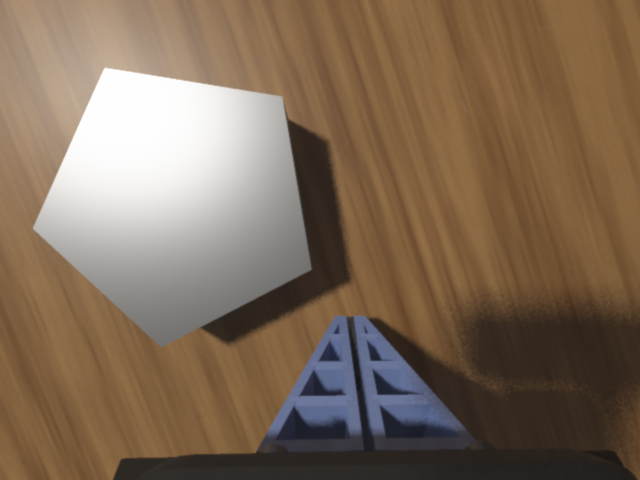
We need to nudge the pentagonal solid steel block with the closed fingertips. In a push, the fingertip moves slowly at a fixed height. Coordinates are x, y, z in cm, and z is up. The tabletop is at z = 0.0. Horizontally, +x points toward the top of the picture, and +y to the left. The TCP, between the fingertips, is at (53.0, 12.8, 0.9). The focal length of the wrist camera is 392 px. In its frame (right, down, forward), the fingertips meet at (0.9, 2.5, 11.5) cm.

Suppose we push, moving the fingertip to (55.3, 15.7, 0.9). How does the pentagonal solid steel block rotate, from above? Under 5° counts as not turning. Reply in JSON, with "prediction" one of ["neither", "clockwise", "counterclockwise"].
{"prediction": "neither"}

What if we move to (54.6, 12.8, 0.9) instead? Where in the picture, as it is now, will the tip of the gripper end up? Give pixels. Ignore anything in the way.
(349, 270)
